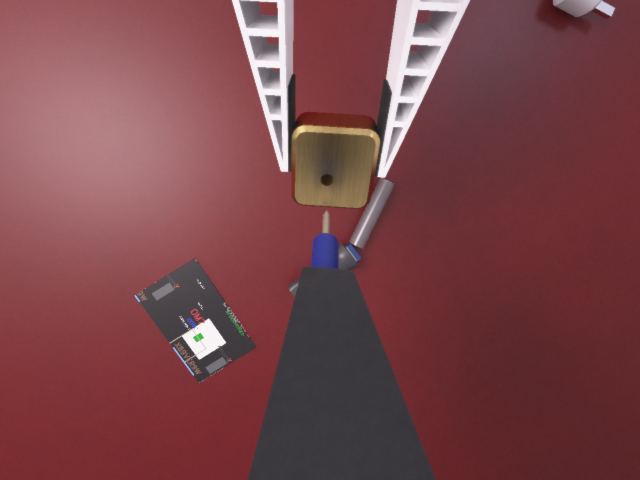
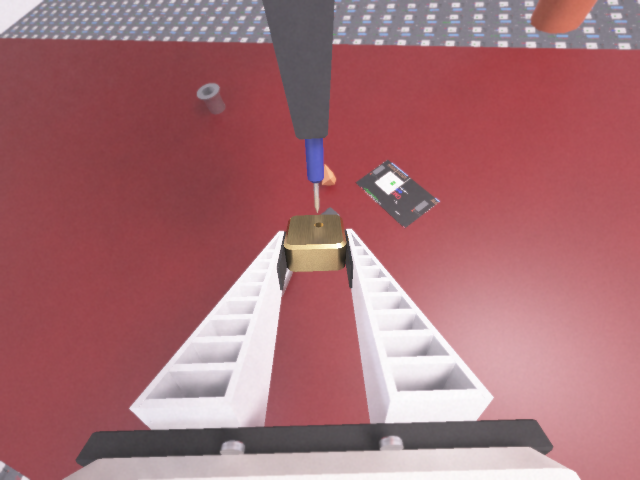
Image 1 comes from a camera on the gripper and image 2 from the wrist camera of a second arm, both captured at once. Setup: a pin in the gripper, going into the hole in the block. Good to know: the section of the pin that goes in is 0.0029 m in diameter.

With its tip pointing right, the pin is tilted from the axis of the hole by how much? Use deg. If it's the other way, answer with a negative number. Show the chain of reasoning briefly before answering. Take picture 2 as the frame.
Tip at x=317, y=212
30 mm back along its center line: x=314, y=162
If it were straight, that would be at x=315, y=162
The difference has a component of 0.1 px left
At about 1.89 px/mm, that's 0.1 / 1.89 = 0.1 mm
Its back end leans asin(0.1 / 30) = 0° that way
Final answer: 0

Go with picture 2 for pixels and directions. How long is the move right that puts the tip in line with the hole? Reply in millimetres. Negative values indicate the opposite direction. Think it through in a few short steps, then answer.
Tip at x=317, y=212, hole at x=318, y=224
Gap along the axis ≈ 0.2 mm
Pushed straight in, it lands at x=317, y=213
Its miss has a component of 1.0 px left
Scale that way ≈ 1.73 px/mm
Offset = 1.0 / 1.73 = 0.6 mm
Final answer: 0.6

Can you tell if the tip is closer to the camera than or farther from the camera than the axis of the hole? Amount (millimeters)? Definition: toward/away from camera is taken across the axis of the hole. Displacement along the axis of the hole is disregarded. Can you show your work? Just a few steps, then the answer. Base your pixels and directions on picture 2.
Picture 2: tip at x=317, y=212, hole at x=318, y=224
Picture 1: tip at x=326, y=210, hole at x=326, y=180
Let g be the gap along the axis, d the offset away from picture 2's camera, and s the offset to the right in picture 2
s ≈ -0.6 mm
In picture 2 it looks 7.2 mm out along the axis: 0.86 g + 0.51 d = 7.2
In picture 1 it looks 12.3 mm out along the axis: 0.48 g + 0.88 d - 0.01 s = 12.3
Solving: g = 0.1 mm, d = 13.9 mm
Final answer: 13.9 mm farther
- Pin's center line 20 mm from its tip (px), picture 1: x=325, y=240
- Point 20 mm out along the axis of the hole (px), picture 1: x=325, y=208
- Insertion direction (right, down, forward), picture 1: [0.05, -0.61, 0.79]
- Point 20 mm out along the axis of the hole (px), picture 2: x=317, y=190
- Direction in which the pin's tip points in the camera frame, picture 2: [0.03, 0.81, 0.59]
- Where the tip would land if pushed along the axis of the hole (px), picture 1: x=326, y=210
